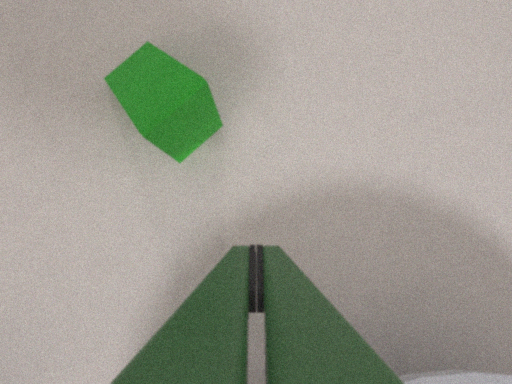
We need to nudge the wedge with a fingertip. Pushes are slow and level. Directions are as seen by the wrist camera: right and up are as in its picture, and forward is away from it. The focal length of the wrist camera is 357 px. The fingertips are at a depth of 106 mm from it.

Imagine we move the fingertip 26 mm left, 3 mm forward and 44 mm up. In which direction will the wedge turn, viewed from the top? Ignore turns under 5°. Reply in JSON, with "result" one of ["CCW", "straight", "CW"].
{"result": "straight"}

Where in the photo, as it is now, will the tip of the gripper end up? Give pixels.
(172, 108)
